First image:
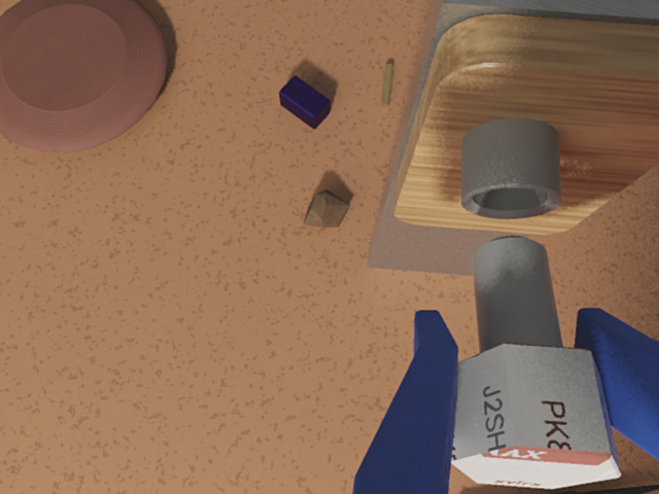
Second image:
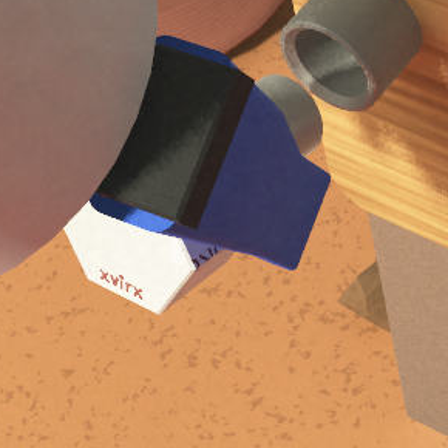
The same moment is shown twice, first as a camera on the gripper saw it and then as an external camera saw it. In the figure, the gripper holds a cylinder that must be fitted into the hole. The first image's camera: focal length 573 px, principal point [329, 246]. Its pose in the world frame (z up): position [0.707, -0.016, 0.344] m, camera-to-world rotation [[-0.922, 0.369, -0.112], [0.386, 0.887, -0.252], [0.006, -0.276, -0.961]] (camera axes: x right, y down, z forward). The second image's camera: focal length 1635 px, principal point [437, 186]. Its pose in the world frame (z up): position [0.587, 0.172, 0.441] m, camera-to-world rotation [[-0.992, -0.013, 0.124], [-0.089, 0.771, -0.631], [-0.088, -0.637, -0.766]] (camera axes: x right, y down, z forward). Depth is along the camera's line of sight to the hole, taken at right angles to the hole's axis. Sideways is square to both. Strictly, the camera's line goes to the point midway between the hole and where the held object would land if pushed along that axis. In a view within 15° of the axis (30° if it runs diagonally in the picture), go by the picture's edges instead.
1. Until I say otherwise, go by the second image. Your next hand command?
Swing the cylinder's rear end 9.3° right and 15.1° to the far side, pivoting on its leading end. Move the cylinder 0.6 mm left and 0.9 mm to the near side. Then slide it straight in.
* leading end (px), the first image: [508, 251]
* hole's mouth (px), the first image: [509, 203]
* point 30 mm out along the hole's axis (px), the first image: [509, 329]
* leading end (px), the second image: [292, 110]
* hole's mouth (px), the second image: [326, 68]
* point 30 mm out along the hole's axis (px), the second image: [233, 173]
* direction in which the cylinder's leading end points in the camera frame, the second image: [0.53, -0.46, 0.72]
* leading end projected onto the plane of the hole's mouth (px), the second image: [327, 72]
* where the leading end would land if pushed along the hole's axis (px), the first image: [507, 205]
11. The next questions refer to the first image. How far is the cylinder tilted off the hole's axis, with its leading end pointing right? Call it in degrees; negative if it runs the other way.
-5.7
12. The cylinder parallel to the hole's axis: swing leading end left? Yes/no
no
